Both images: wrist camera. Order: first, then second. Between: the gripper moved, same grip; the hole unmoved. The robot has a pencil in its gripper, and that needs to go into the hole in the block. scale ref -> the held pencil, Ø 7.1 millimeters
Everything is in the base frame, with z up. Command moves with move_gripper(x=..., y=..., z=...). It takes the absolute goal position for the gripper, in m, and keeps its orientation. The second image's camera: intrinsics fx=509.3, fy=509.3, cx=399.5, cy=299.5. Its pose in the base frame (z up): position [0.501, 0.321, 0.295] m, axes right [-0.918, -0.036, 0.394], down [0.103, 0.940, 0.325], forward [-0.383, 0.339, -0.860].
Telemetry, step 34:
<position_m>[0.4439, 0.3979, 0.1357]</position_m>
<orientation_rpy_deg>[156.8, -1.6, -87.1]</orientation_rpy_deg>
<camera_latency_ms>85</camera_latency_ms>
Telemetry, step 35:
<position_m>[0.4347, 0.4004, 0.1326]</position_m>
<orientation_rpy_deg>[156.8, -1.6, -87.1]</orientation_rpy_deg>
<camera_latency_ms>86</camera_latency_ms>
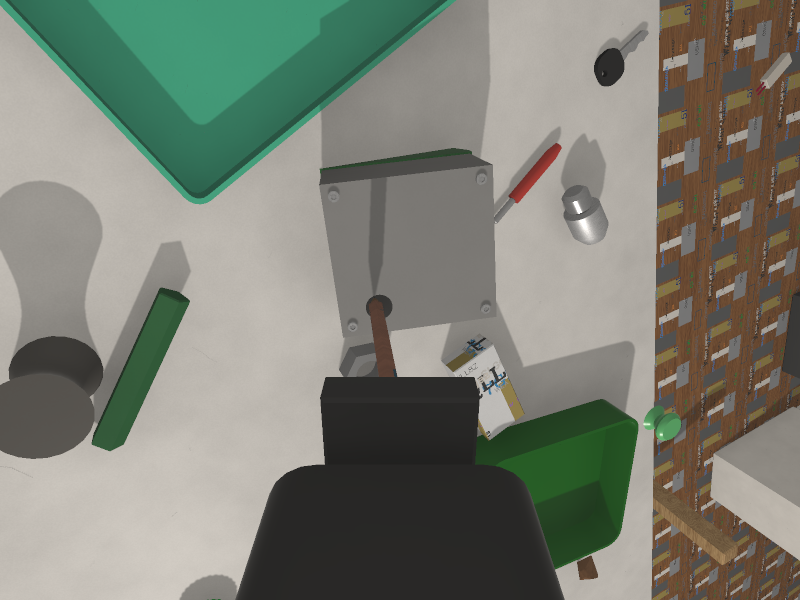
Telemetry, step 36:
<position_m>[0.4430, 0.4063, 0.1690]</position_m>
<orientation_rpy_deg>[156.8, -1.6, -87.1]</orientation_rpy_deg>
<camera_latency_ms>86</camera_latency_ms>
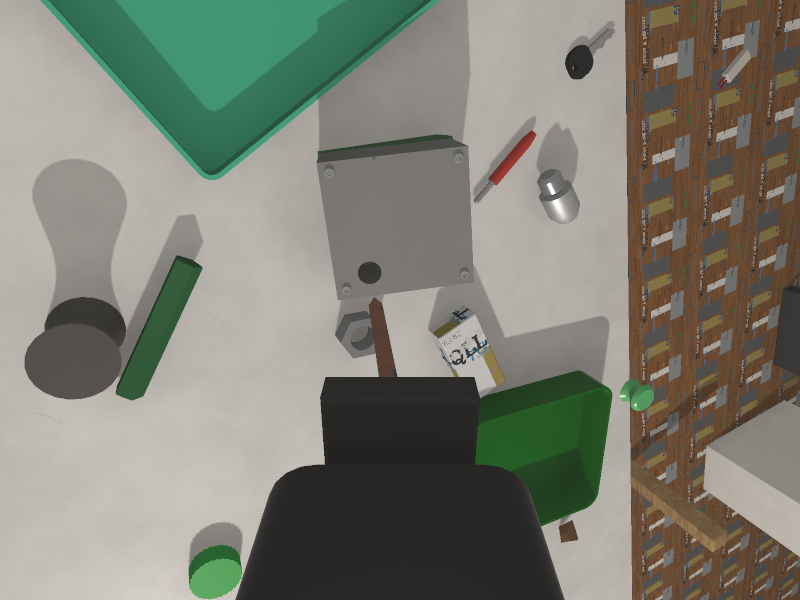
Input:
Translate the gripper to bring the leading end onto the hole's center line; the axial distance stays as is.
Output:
move_gripper(x=0.4429, y=0.4069, z=0.1690)
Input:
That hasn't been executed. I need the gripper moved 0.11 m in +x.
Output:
move_gripper(x=0.5530, y=0.4063, z=0.1690)
